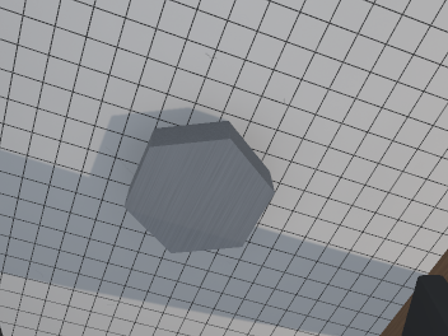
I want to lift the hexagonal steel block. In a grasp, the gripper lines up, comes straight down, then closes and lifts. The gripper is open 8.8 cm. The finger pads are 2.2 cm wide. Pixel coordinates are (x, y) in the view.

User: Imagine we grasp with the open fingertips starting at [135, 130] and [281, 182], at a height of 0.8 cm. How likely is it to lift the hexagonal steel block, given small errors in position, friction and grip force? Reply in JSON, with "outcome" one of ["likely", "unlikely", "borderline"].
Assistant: {"outcome": "likely"}
